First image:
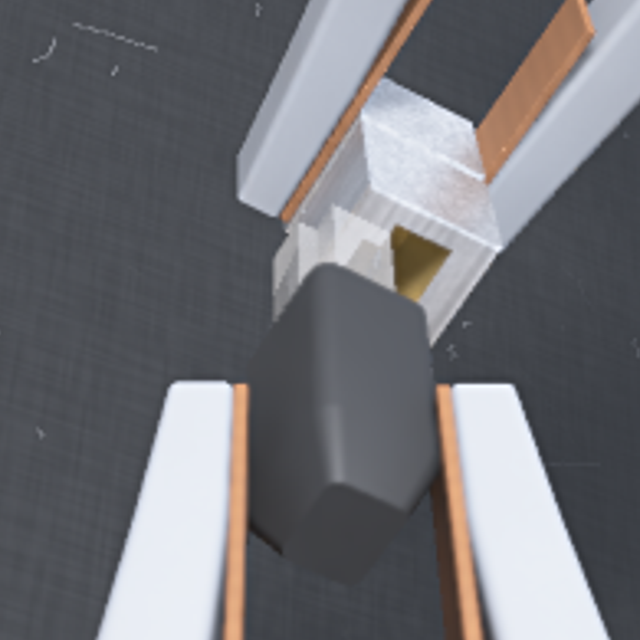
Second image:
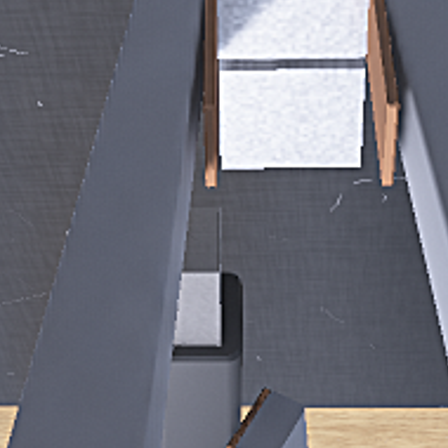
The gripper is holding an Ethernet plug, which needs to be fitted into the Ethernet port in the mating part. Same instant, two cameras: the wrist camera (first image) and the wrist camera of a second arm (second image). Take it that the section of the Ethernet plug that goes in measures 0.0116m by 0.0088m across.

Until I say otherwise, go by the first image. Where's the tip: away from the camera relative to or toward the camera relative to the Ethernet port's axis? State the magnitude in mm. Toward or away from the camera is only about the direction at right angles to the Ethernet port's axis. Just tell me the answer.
toward, 12.0 mm

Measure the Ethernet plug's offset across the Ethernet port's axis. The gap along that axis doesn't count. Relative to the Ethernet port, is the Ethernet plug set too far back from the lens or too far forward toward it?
Too far forward toward the lens, 12.0 mm.
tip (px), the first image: [332, 261]
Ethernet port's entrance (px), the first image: [395, 280]
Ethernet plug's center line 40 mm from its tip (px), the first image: [342, 498]
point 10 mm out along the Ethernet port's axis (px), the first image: [402, 326]
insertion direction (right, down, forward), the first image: [-0.01, -0.58, 0.81]
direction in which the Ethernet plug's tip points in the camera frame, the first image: [0.02, -0.60, 0.80]
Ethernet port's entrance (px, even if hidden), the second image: [288, 121]
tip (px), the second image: [195, 238]
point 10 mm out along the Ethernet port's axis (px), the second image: [287, 178]
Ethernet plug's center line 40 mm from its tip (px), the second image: [198, 422]
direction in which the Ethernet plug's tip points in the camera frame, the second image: [-0.01, -0.80, -0.59]
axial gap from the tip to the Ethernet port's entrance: 15.1 mm
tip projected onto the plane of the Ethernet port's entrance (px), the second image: [191, 153]
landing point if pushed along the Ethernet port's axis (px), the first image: [325, 192]
